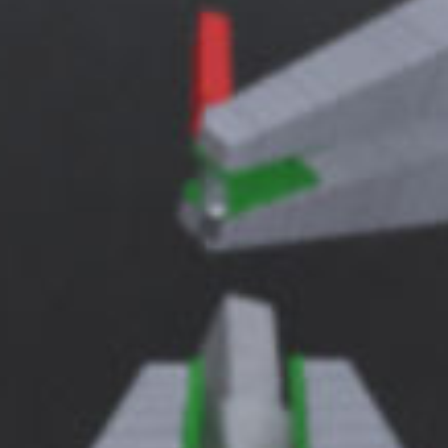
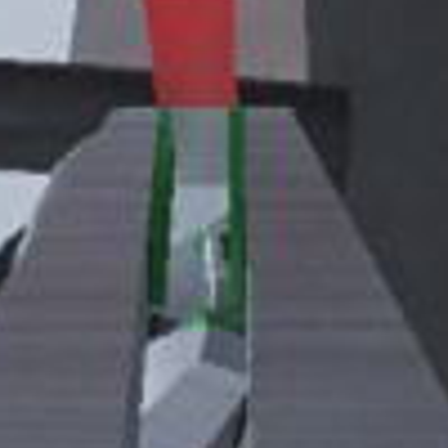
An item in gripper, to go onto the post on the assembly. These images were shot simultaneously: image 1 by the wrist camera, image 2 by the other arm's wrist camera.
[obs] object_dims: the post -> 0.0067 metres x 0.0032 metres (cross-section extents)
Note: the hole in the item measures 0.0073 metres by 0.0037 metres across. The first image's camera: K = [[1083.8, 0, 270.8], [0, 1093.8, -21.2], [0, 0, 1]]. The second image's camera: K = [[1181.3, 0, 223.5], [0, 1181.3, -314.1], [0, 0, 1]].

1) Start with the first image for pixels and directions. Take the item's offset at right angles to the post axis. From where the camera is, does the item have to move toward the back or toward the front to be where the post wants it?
front
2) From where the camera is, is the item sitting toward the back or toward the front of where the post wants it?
back
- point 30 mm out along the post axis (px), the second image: (208, 239)
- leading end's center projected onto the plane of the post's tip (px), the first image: (234, 260)
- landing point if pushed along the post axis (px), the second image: (247, 211)
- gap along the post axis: 14.5 mm
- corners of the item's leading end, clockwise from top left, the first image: (226, 293), (272, 305), (246, 358), (201, 347)
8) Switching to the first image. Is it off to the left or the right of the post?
right
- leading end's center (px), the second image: (246, 243)
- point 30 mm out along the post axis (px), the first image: (214, 375)
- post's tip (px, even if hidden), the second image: (204, 174)
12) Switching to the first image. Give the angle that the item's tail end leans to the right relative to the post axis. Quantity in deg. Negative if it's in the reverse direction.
1
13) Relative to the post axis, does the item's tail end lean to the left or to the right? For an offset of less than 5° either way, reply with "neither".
neither
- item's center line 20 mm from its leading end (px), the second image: (245, 282)
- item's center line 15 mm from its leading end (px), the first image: (241, 407)
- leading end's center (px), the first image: (236, 326)
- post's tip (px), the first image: (212, 227)
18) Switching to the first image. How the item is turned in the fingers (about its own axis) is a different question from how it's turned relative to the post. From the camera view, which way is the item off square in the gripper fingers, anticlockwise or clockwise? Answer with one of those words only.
clockwise
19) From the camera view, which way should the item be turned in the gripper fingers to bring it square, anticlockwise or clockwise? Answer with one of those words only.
anticlockwise
